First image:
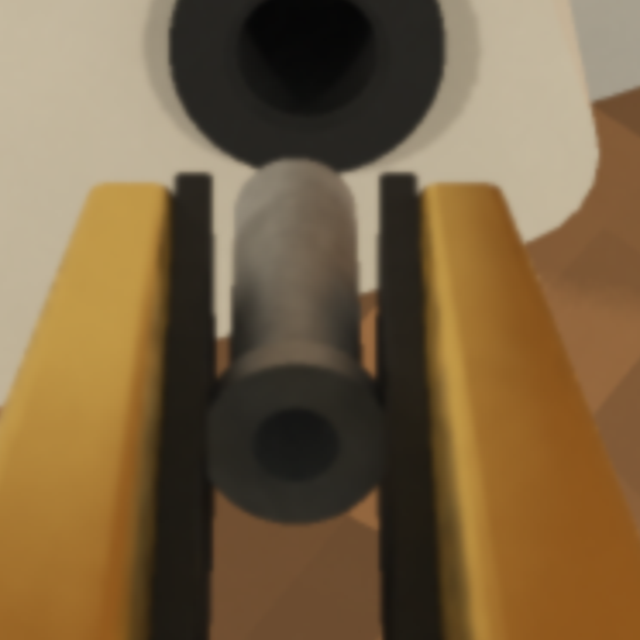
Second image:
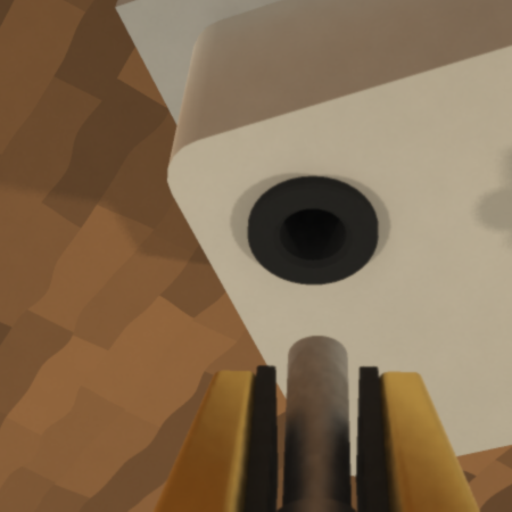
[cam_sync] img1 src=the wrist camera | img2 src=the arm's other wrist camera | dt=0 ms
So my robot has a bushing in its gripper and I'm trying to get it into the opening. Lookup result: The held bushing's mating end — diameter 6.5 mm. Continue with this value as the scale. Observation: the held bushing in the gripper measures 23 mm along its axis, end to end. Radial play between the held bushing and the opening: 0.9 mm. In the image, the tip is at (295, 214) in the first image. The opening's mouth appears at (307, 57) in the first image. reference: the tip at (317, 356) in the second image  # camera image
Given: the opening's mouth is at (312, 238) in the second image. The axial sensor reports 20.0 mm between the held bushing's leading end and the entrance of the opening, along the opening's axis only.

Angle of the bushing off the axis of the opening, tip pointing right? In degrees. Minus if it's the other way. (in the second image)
0

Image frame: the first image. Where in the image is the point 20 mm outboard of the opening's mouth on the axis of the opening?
(308, 213)

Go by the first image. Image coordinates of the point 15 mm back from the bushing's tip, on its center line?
(295, 356)

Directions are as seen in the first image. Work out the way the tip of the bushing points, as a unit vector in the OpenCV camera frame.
[0.00, -0.48, 0.88]

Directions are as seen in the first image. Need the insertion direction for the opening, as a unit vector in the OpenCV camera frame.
[0.00, -0.48, 0.88]

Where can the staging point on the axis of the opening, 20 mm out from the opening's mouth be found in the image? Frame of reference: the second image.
(311, 356)

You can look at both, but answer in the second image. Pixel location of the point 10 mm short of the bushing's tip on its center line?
(317, 430)

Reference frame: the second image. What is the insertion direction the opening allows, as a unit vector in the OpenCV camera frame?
[0.01, -0.61, 0.79]

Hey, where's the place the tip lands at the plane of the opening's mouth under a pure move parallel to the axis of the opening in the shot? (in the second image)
(318, 238)

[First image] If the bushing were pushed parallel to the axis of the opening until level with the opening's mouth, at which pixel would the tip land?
(295, 57)
